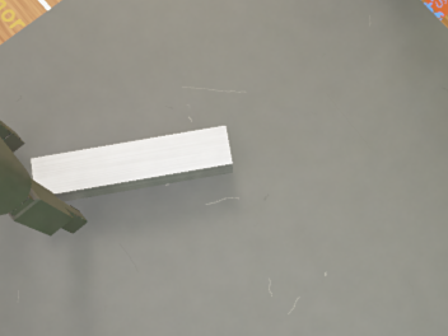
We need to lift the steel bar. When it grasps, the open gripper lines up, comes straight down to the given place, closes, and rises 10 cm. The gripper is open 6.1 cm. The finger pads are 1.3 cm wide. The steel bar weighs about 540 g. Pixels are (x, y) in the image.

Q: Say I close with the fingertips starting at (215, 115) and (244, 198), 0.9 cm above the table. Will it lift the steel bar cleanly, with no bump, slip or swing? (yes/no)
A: no
